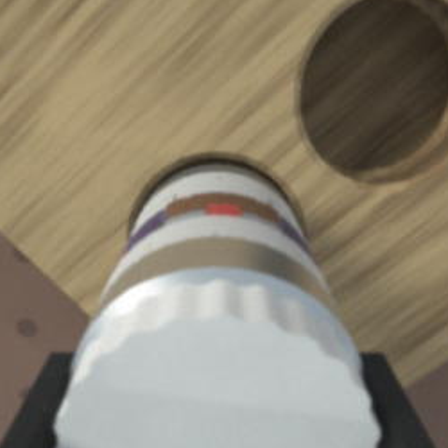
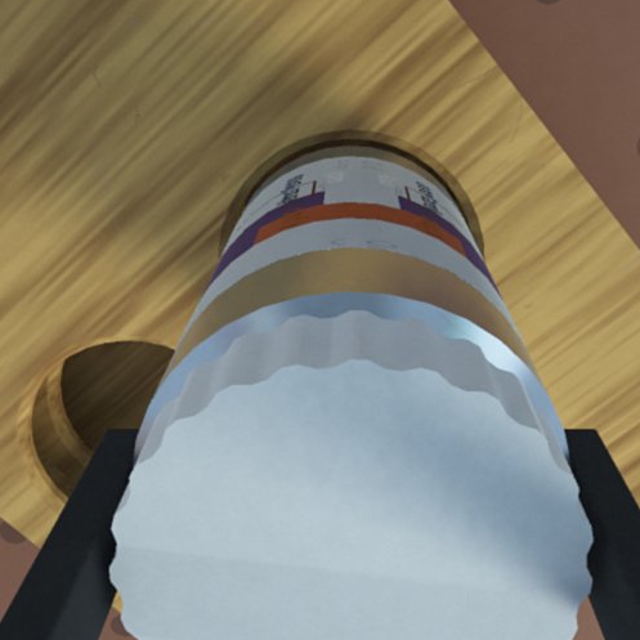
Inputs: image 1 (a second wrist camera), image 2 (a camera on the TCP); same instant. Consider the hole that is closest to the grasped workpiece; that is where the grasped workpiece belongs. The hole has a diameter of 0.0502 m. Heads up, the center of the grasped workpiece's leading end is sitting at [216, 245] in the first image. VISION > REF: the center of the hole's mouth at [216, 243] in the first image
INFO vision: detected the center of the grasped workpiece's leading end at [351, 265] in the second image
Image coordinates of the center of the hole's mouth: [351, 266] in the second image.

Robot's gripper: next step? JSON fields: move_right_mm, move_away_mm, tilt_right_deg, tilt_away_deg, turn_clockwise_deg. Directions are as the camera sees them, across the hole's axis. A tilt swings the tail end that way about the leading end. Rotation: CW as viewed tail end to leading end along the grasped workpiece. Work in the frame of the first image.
{"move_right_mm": 0.0, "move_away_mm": -0.3, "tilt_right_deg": 0, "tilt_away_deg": 0, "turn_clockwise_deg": 0}
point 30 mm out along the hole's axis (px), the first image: [216, 279]
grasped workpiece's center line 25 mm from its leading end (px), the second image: [351, 307]
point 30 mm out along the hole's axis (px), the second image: [352, 318]
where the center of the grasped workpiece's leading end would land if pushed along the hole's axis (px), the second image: [351, 265]
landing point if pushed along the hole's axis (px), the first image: [216, 244]
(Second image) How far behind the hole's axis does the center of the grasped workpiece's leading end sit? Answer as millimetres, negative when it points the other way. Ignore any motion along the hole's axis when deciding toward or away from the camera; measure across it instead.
-0.3
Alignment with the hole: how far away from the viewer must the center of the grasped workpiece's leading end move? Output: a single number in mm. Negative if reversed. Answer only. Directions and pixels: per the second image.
0.3
